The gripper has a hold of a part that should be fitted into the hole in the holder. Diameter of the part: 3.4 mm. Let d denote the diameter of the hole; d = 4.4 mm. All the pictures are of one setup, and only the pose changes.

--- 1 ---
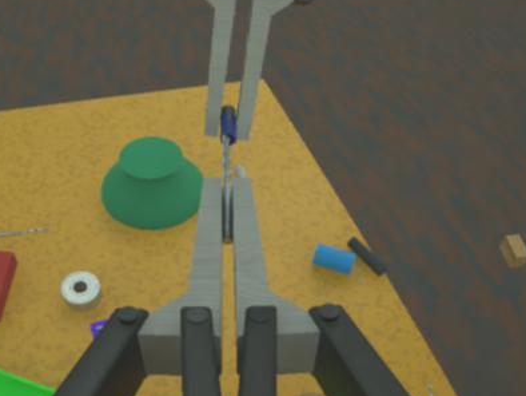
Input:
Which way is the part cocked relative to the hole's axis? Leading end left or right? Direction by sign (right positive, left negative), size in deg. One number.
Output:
0

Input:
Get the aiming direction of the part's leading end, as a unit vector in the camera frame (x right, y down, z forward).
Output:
[0.01, -0.45, 0.89]

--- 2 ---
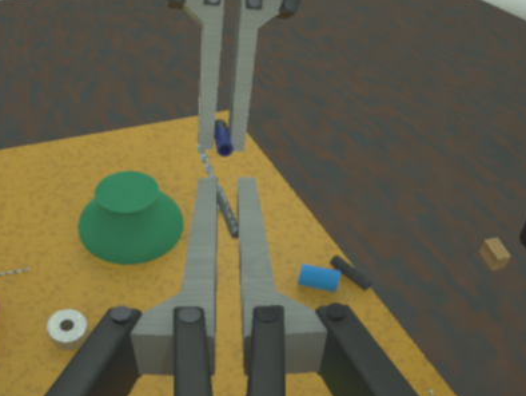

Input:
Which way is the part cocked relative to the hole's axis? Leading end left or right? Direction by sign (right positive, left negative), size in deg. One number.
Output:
-6

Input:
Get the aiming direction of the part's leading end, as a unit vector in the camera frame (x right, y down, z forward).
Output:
[-0.21, -0.35, 0.91]

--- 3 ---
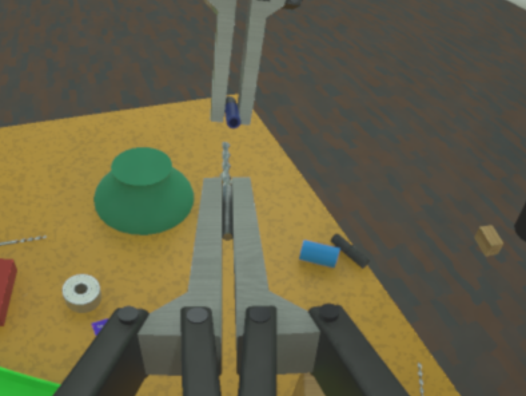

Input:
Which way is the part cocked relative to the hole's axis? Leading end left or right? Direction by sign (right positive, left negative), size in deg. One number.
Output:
4

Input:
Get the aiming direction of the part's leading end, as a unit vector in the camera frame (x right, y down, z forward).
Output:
[0.01, -0.37, 0.93]
